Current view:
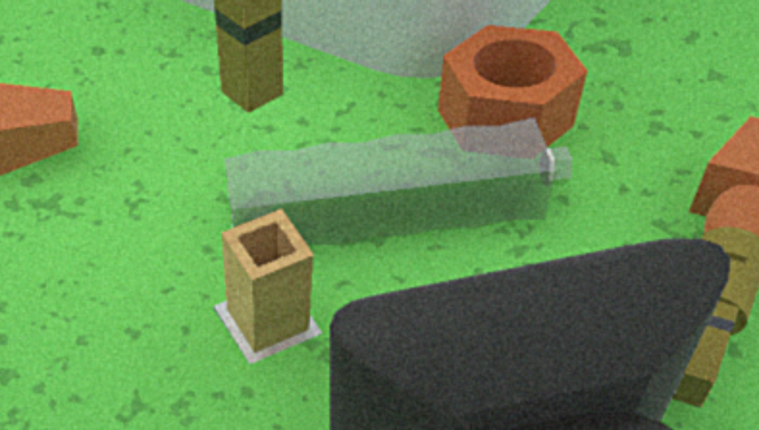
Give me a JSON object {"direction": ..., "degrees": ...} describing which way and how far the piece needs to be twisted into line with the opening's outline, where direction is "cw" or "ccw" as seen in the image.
{"direction": "cw", "degrees": 12}
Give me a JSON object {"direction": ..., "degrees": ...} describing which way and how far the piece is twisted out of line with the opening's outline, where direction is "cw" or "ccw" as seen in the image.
{"direction": "ccw", "degrees": 12}
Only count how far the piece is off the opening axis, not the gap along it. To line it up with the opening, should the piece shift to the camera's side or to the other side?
the camera's side
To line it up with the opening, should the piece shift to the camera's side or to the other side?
the camera's side
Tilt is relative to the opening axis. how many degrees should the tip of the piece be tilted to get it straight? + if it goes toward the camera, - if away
-4°
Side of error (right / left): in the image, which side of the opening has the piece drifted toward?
Left
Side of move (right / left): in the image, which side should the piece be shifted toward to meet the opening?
Right
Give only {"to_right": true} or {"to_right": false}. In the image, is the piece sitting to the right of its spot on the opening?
{"to_right": false}
